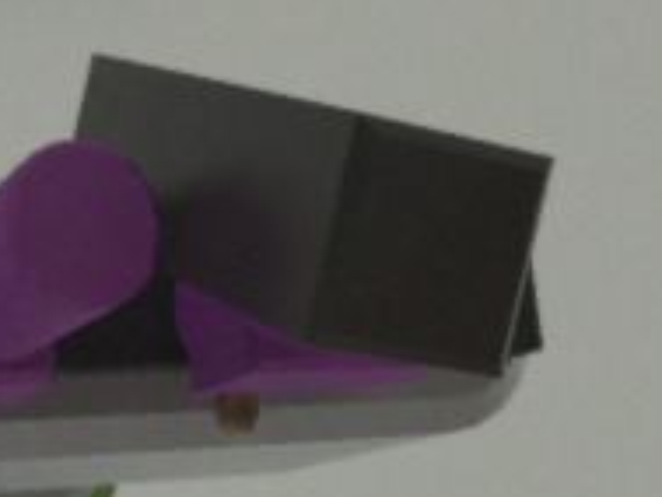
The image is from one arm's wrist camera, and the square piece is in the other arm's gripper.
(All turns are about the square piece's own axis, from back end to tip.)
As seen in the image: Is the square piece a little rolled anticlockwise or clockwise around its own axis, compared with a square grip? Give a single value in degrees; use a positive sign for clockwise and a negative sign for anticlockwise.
11
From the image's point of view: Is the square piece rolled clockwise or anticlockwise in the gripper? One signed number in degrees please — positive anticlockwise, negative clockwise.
-11
